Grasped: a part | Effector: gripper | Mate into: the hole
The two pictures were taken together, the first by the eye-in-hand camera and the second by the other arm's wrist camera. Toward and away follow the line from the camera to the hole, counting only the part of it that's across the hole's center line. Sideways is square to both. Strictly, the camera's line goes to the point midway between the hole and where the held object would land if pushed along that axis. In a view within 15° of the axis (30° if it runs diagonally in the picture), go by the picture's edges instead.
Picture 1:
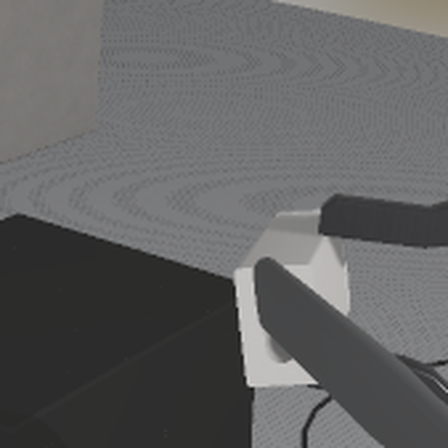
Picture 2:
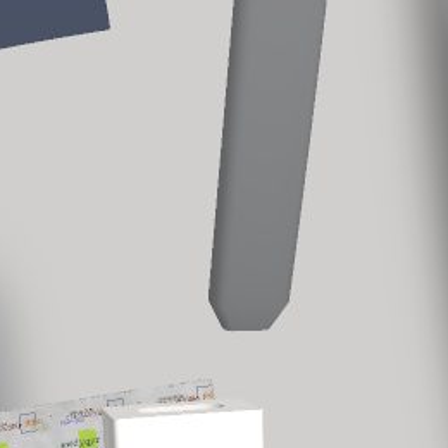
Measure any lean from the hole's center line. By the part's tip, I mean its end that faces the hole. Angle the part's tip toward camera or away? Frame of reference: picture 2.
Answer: toward

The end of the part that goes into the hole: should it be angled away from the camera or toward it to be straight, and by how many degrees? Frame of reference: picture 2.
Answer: Toward the camera, 24°

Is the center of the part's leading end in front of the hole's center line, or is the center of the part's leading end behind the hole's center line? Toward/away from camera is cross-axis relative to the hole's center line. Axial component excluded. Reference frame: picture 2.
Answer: behind

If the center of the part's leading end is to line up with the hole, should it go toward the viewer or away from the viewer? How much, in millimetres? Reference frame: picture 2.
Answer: toward, 2 mm

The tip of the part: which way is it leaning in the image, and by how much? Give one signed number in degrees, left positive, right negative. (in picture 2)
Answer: 6°

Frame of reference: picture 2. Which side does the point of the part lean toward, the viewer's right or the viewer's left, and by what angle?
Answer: The viewer's left, 6°

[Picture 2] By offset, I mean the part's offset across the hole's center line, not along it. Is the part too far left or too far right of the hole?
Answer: right

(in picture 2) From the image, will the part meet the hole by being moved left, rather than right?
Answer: Yes
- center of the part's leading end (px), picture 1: [261, 287]
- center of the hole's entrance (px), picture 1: [278, 326]
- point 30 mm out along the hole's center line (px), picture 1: [243, 395]
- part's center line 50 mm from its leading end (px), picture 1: [372, 386]
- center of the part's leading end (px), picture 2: [245, 326]
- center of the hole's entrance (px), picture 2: [180, 408]
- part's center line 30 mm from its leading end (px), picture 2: [269, 106]
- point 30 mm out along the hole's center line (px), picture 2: [171, 181]
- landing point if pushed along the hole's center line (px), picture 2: [247, 403]
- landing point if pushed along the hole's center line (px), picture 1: [273, 268]

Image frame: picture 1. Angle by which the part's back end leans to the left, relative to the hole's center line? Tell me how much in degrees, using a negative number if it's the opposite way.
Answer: -20
